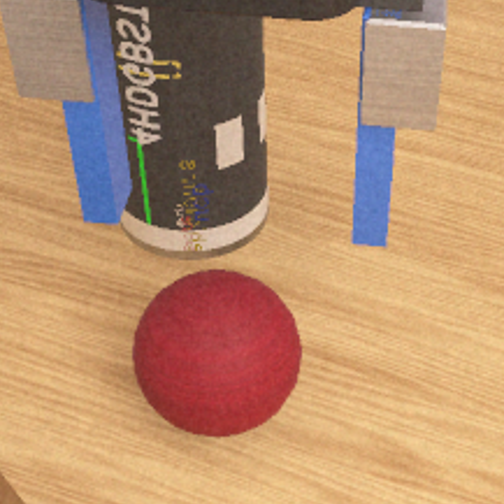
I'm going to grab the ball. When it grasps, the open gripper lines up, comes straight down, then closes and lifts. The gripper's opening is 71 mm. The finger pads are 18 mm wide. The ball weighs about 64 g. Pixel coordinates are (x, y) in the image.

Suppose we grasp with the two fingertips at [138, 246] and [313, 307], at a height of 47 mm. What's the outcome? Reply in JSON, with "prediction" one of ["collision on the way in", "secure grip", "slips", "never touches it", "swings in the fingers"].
{"prediction": "slips"}
